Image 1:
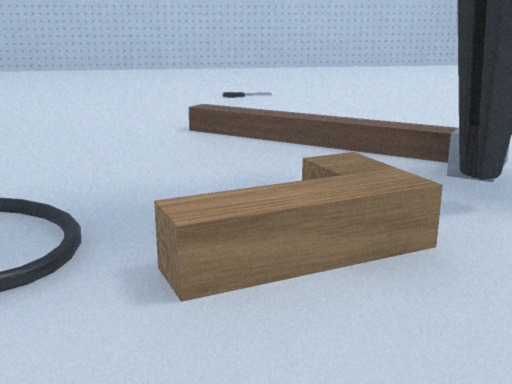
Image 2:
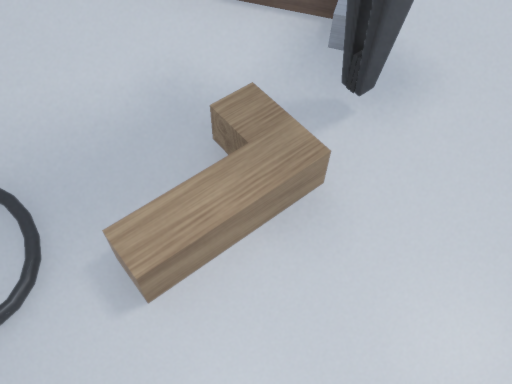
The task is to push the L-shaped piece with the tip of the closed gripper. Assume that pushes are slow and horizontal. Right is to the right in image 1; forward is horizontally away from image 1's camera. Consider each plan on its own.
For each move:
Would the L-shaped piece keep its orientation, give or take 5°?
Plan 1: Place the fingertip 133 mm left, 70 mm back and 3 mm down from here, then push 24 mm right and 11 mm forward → Yes.
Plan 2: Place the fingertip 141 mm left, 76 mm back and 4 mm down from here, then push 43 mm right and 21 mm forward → Yes.
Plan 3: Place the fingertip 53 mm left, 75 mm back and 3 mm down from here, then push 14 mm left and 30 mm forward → Yes.
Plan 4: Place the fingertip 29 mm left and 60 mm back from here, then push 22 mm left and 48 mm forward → No.
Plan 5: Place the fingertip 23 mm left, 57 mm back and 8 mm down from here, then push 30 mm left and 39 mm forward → No.
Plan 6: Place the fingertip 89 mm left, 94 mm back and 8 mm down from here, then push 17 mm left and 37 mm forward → No.
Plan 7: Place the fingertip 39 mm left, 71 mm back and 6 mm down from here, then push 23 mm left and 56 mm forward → No.
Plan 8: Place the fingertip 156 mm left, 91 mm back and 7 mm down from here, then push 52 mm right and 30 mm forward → Yes.
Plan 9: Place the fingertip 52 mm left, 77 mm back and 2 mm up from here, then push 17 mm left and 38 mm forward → Yes.
